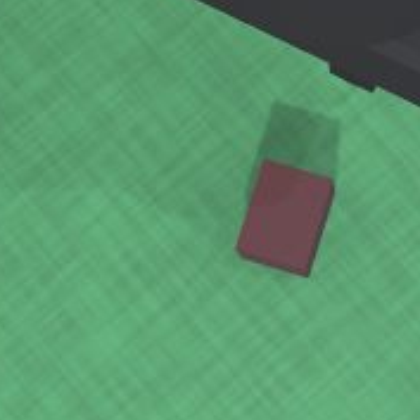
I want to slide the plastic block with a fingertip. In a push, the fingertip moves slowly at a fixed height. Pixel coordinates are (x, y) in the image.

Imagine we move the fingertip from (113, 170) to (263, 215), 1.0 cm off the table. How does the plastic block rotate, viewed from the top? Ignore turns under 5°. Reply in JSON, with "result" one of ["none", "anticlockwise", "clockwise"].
{"result": "none"}
